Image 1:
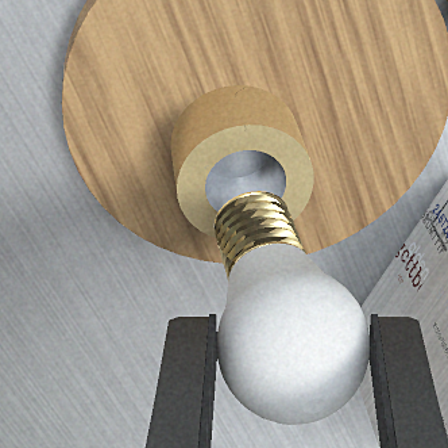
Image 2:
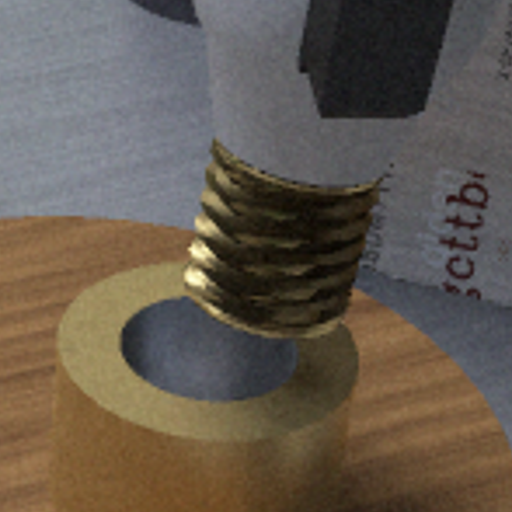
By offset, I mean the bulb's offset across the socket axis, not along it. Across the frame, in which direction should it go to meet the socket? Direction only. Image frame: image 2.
left
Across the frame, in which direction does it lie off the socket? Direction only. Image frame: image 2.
right
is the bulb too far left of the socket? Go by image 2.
no
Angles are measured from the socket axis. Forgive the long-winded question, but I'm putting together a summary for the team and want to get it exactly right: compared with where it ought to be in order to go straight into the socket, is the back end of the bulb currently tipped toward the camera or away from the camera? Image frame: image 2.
Away
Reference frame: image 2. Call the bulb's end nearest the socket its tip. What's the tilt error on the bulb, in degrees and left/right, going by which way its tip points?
5.6° left
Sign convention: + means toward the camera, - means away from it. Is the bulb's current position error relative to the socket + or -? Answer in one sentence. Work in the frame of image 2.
The error is -.
